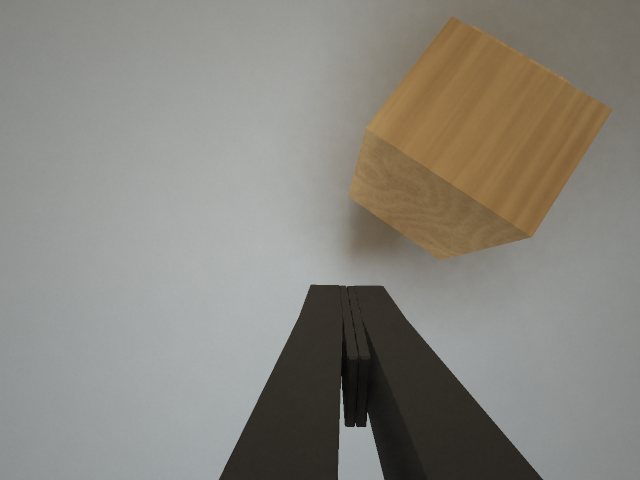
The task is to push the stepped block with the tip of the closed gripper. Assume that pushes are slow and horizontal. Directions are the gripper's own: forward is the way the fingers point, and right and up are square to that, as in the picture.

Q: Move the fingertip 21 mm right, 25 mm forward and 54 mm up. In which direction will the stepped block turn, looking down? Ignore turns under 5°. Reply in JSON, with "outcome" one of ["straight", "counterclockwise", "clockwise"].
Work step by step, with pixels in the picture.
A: The push goes from [345, 310] to [401, 147].
In the picture, it goes mostly up.
The center of mass is at [454, 149]. Projected to the push's height, it's at [467, 135].
The push's line passes left of the center of mass.
Pushing up, left of the center of mass, turns it clockwise.
Answer: {"outcome": "clockwise"}

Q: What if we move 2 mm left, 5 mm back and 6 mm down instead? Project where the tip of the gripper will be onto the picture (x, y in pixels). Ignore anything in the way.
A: [339, 333]

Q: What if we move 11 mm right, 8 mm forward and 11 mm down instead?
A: [373, 327]
